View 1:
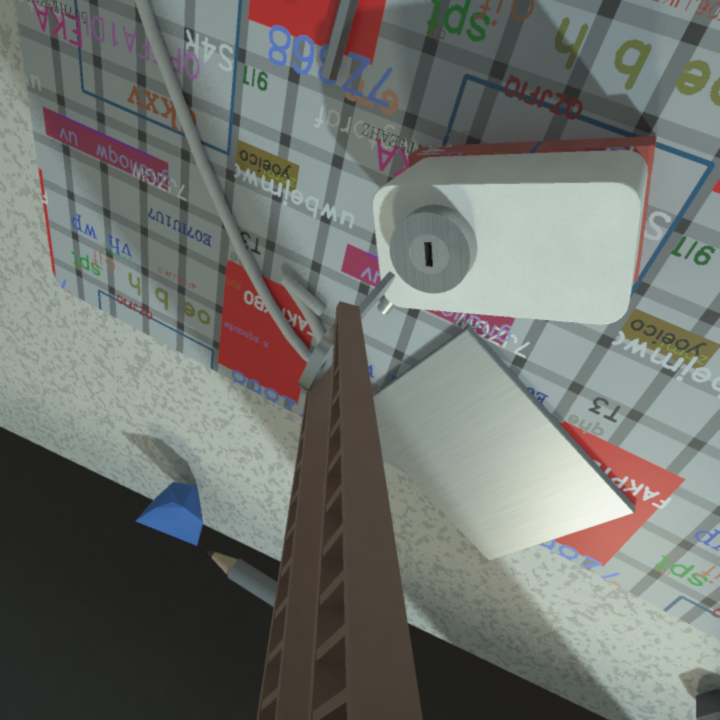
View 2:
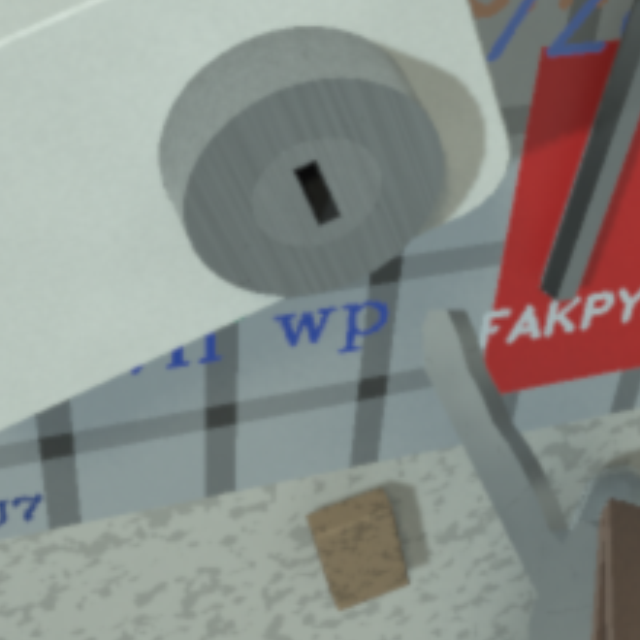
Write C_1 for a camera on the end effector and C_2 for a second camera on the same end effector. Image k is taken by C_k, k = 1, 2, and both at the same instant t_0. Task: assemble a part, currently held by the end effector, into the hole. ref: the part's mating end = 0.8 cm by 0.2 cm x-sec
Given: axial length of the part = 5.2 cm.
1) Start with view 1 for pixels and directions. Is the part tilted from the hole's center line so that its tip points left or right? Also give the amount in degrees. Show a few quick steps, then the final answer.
Tip at (390, 278)
50 mm back along its center line: (314, 367)
If it were straight, that would be at (309, 360)
The difference has a component of 4.1 px right
At about 3.76 px/mm, that's 4.1 / 3.76 = 1.1 mm
Its rear end leans asin(1.1 / 50) = 1° that way, so its tip points left
Answer: Left, 1°
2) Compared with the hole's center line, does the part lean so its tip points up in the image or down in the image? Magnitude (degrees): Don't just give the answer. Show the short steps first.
Tip at (390, 278)
50 mm back along its center line: (314, 367)
If it were straight, that would be at (309, 360)
The difference has a component of 5.9 px down in the image
At about 3.44 px/mm, that's 5.9 / 3.44 = 1.7 mm
Its rear end leans asin(1.7 / 50) = 2° that way, so its tip points up in the image
Answer: Up, 2°
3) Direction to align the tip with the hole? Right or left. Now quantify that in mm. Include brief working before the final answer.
Tip at (390, 278), hole at (428, 254)
Gap along the axis ≈ 21.4 mm
Pushed straight in, it lands at (415, 253)
Its miss has a component of 13.2 px left
Scale that way ≈ 2.89 px/mm
Offset = 13.2 / 2.89 = 4.6 mm
Answer: Right, 4.6 mm
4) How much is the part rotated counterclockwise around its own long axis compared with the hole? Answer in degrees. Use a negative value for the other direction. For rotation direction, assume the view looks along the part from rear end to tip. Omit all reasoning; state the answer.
-32
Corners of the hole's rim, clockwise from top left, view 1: (424, 241), (431, 242), (433, 266), (425, 266)
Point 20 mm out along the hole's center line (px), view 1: (406, 278)
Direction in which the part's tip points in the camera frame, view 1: [0.41, -0.54, 0.73]
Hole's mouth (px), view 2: (317, 193)
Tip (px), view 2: (434, 319)
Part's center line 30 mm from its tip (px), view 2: (550, 544)
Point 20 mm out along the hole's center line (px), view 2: (386, 327)
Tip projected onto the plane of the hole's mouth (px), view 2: (358, 176)
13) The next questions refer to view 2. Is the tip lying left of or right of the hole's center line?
Right
